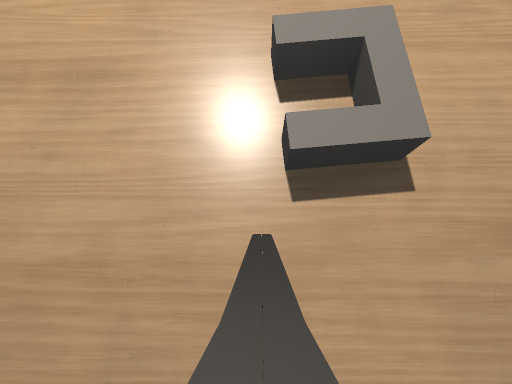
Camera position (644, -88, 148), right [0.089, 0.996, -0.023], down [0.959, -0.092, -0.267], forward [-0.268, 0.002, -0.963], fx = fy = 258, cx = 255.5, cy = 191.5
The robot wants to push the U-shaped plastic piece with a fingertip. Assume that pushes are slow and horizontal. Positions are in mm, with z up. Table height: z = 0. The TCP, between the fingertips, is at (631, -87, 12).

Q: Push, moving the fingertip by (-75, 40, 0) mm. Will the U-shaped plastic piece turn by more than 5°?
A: Yes

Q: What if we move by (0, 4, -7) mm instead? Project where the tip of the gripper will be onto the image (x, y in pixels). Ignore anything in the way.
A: (269, 238)

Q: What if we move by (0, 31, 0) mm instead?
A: (321, 232)

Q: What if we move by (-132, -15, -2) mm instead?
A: (220, 40)
